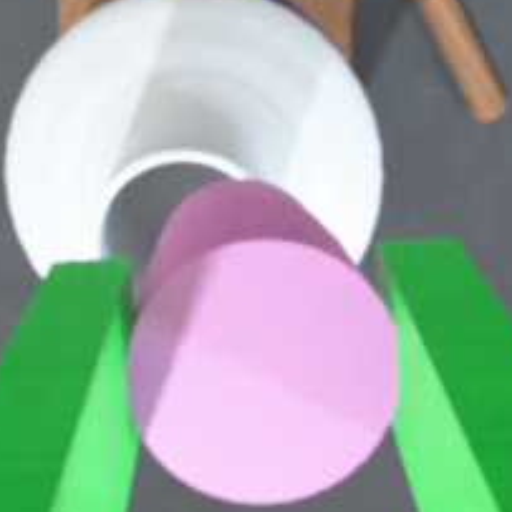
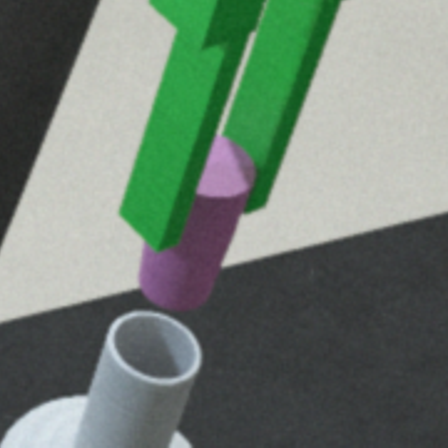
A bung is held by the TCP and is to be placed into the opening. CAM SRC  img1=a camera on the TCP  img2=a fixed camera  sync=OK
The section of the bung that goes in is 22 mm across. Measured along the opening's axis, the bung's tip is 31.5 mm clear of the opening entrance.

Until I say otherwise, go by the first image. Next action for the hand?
Swing the bung's back end 2° left, pivoting on its tip. Move the bung 8 mm left and 5 mm down in the image. Then push it straight in.

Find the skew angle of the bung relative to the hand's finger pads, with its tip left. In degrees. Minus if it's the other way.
2
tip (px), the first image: [241, 260]
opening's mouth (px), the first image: [184, 245]
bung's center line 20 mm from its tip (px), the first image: [251, 307]
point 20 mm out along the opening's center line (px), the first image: [178, 280]
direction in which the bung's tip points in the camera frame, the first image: [-0.10, -0.28, 0.96]
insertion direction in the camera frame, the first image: [-0.06, -0.26, 0.96]
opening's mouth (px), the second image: [154, 346]
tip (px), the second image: [173, 283]
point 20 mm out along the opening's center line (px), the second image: [173, 293]
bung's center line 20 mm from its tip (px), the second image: [190, 227]
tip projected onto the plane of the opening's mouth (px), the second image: [144, 368]
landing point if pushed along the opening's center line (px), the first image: [240, 208]

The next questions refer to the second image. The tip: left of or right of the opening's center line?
left
